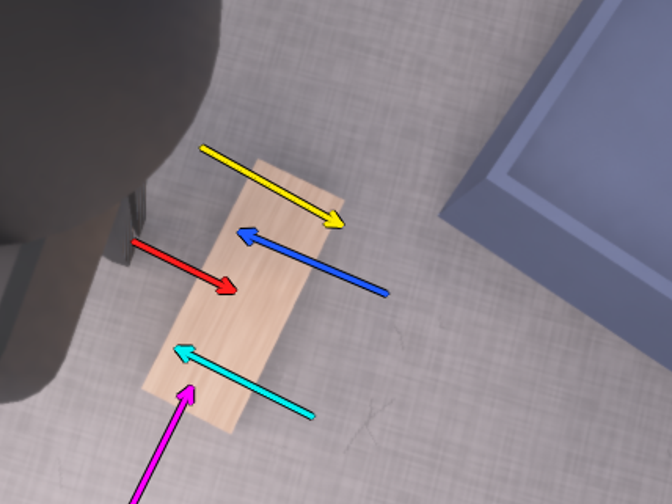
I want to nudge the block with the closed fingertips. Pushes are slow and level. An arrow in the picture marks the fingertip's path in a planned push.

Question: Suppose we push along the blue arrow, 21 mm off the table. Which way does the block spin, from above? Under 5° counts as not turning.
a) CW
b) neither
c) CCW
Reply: c
